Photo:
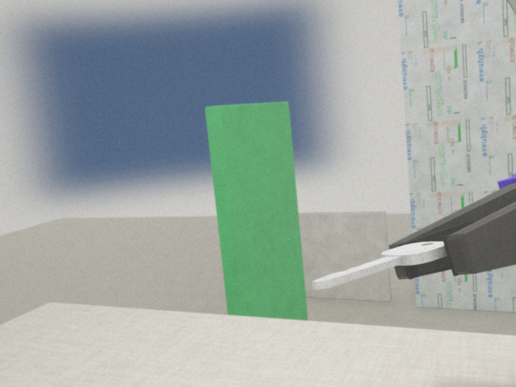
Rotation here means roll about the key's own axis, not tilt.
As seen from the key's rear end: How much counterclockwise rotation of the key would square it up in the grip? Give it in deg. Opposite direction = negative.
-6.0
